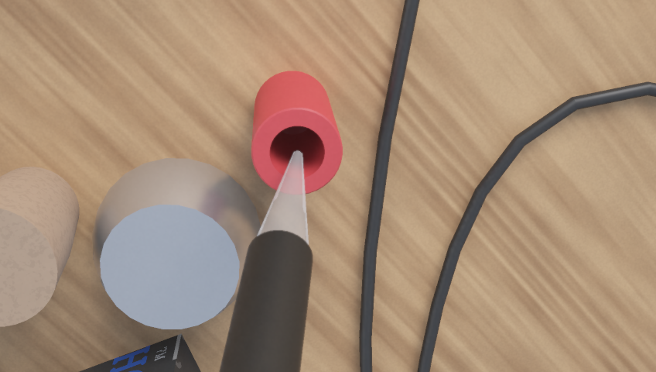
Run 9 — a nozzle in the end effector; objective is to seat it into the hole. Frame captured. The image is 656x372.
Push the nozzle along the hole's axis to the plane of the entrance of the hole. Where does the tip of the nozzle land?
[297, 154]

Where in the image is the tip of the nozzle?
[297, 154]

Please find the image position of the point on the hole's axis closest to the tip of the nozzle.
[297, 153]

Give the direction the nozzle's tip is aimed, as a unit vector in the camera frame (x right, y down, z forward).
[0.06, -0.54, 0.84]

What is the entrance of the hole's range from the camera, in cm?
19.8 cm

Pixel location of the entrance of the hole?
[297, 152]

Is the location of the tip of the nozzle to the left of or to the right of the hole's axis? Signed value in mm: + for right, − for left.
0.0

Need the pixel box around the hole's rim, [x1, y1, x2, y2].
[269, 125, 324, 178]

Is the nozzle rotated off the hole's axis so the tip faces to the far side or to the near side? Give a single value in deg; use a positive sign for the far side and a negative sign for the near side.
-12

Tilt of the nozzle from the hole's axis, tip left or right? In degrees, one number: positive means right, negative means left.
+8

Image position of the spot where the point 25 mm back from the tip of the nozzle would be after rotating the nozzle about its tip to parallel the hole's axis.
[301, 189]

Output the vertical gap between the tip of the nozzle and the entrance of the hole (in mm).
0.5
